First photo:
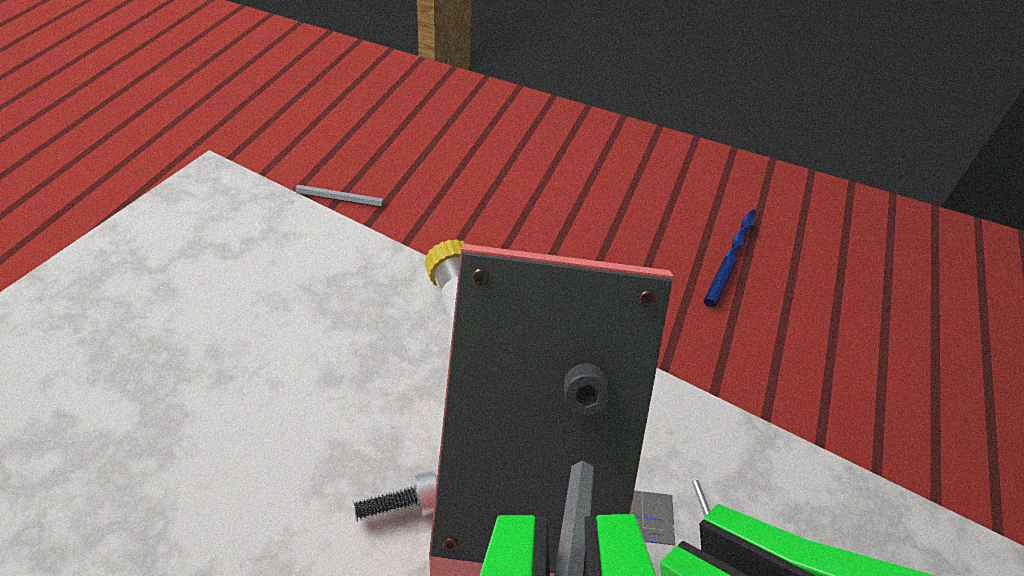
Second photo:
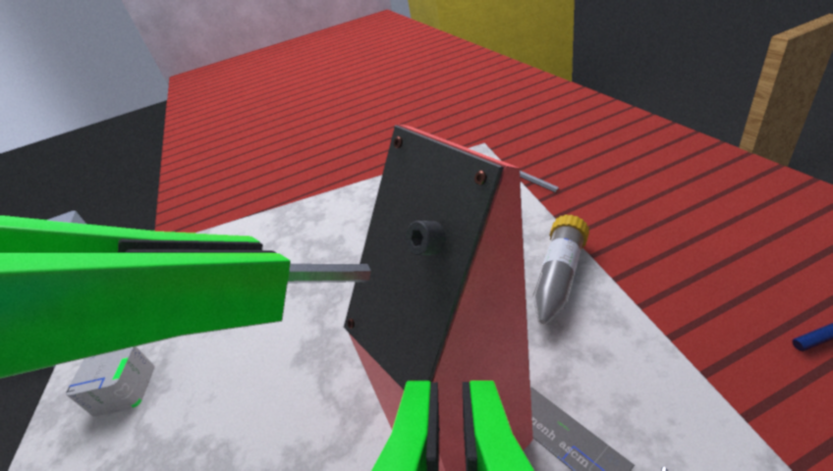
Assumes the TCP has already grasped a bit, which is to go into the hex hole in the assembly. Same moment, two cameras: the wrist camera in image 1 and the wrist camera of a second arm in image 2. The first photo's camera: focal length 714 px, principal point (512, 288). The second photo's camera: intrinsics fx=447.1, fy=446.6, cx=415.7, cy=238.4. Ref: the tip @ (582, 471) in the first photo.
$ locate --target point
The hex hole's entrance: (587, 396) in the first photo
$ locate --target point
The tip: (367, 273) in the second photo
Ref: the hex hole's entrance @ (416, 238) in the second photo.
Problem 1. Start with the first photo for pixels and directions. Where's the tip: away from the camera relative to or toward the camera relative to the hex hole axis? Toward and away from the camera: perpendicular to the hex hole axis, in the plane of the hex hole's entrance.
away
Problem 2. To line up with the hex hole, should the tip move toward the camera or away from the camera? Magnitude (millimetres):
11.6 mm toward
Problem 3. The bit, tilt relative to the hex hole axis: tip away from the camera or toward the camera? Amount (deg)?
2° away
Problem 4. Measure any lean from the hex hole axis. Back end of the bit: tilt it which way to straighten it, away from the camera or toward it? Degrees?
Away from the camera, 2°
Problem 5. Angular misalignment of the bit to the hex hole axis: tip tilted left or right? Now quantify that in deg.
6° right
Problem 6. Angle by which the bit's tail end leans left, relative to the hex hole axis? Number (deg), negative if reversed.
6
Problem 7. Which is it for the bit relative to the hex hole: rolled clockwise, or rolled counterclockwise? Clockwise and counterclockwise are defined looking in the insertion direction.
counterclockwise
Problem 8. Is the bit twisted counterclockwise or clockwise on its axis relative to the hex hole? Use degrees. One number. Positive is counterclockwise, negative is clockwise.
10
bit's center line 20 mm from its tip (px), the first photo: (576, 517)
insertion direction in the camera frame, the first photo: [0.05, -0.25, 0.97]
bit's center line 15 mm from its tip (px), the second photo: (322, 273)
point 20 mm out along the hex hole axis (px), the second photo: (367, 238)
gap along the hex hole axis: 16.6 mm
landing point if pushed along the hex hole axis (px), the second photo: (406, 270)
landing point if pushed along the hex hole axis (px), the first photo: (579, 438)
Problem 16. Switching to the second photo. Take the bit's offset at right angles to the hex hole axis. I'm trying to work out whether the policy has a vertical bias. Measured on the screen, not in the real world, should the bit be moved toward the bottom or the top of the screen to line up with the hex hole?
Top
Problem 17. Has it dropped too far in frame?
Yes
